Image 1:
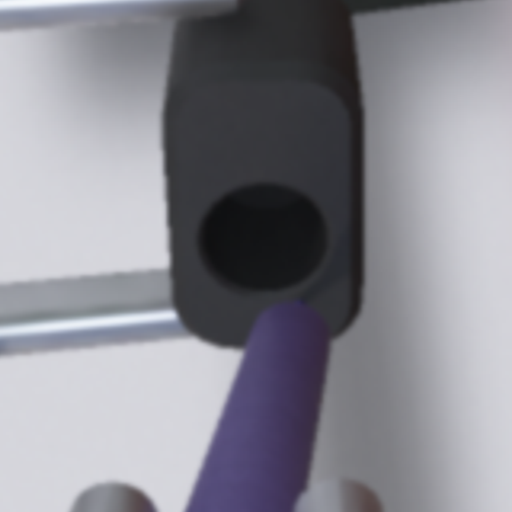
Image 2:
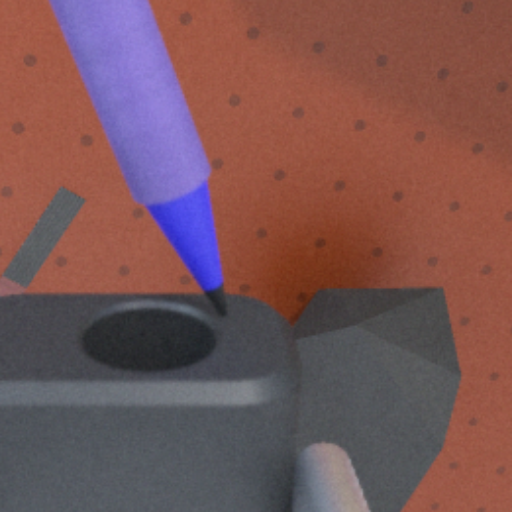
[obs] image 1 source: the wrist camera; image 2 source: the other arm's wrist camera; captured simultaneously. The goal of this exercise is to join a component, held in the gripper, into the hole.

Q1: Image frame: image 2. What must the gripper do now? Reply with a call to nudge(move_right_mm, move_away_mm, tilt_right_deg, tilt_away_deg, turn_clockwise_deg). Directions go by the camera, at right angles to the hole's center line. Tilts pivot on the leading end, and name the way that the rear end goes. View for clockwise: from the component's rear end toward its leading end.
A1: nudge(-9.6, -4.9, 20, 5, 0)

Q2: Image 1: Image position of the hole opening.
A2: (265, 241)

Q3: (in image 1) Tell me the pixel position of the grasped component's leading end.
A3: (301, 303)

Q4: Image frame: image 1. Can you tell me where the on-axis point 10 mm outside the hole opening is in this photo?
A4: (265, 282)

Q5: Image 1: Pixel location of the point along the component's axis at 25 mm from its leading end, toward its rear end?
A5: (288, 352)

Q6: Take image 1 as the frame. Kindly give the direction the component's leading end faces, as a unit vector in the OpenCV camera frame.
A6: [0.08, -0.14, 0.99]

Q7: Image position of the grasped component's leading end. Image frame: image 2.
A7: (223, 314)

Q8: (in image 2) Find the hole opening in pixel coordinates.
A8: (149, 333)

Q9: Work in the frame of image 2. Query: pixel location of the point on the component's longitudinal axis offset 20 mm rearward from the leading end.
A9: (171, 182)

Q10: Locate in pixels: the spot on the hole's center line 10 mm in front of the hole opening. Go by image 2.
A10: (148, 261)

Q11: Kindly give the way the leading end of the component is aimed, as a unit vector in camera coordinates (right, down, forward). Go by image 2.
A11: [0.34, 0.82, 0.46]

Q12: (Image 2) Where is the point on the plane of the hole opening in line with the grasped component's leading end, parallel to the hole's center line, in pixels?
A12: (223, 316)

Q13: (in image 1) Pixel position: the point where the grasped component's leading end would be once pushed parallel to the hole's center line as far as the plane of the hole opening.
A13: (301, 302)

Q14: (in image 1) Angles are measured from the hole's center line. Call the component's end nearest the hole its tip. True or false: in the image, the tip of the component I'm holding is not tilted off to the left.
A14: True
